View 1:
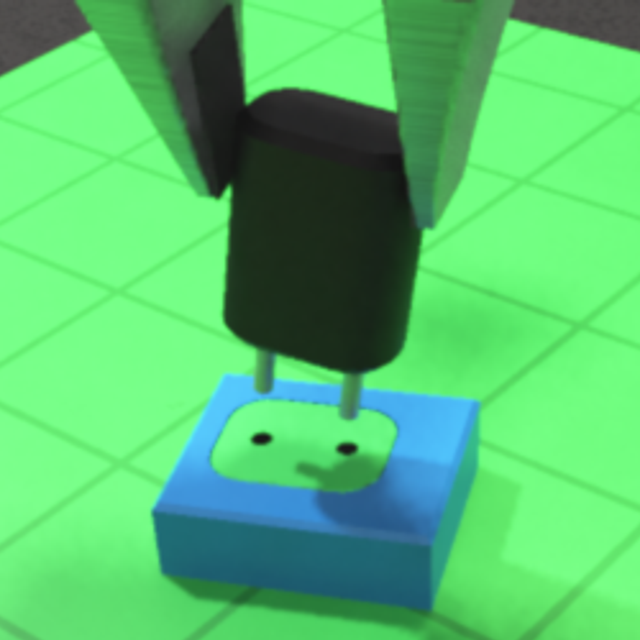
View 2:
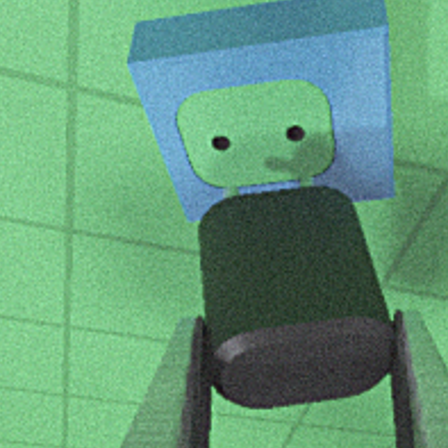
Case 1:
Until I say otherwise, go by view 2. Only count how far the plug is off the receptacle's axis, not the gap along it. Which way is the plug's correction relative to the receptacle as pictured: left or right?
Left
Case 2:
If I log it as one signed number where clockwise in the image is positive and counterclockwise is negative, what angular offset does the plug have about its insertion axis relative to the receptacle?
6.7°
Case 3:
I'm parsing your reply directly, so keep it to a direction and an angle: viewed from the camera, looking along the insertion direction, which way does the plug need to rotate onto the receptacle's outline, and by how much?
counterclockwise 6.7°
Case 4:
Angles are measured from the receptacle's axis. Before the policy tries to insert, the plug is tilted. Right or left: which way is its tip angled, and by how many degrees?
Left, 7.1 degrees
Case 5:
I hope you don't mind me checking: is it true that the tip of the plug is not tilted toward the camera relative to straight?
Yes
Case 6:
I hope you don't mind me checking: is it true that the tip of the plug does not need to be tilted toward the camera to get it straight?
No
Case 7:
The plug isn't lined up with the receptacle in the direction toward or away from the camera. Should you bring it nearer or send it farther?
Nearer
